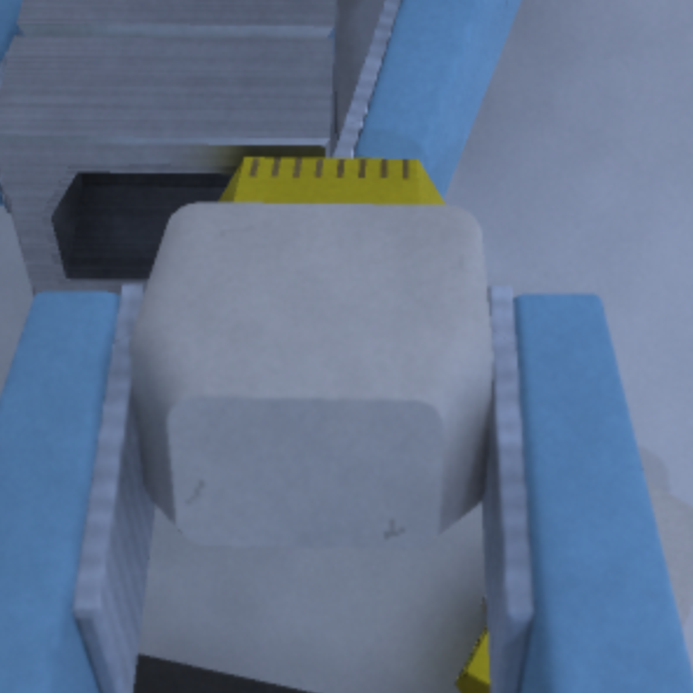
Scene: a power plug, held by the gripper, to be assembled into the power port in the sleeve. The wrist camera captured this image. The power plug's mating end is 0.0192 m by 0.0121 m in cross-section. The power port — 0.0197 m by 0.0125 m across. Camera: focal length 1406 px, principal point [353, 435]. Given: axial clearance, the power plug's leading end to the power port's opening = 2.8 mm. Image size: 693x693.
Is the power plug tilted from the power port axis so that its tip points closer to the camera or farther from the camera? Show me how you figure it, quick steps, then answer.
If it were straight, the power plug would be seen about 45° from end-on
It's seen about 26° from end-on
Its rear end leans 45 - 26 = 19° closer to the camera, so its tip points farther from the camera
=> Farther
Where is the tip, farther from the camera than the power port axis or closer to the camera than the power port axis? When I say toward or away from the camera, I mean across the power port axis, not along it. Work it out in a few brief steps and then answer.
Tip at [332, 227], power port at [172, 228]
Gap along the axis ≈ 2.8 mm
Pushed straight in, it lands at [333, 202]
Its miss has a component of 41.1 px closer to the camera
Scale that way ≈ 8.68 px/mm
Offset = 41.1 / 8.68 = 4.7 mm
=> Closer
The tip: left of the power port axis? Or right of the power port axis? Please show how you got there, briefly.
Tip at [332, 227], power port at [172, 228]
Gap along the axis ≈ 2.8 mm
Pushed straight in, it lands at [333, 202]
Its miss has a component of 158.4 px right
Scale that way ≈ 12.23 px/mm
Offset = 158.4 / 12.23 = 13.0 mm
=> Right
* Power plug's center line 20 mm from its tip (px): [318, 355]
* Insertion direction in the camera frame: [0.02, -0.81, 0.59]
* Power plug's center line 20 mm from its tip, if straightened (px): [325, 428]
